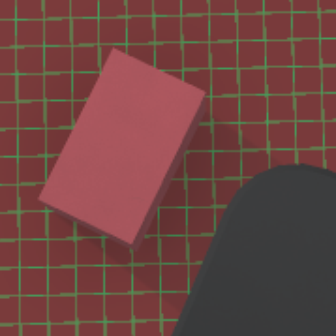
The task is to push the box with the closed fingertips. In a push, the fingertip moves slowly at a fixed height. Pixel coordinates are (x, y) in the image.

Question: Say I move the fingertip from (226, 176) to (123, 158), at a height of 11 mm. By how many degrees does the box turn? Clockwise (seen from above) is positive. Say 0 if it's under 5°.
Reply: 0
